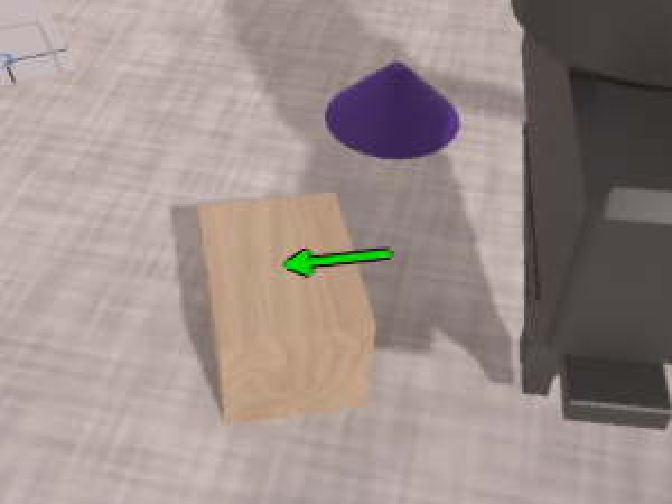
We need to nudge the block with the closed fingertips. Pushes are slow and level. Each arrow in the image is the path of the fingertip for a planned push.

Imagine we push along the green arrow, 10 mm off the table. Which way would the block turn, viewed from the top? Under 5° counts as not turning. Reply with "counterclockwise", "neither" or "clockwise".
counterclockwise

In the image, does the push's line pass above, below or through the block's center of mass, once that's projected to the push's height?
Above it

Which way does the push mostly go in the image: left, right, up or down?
left
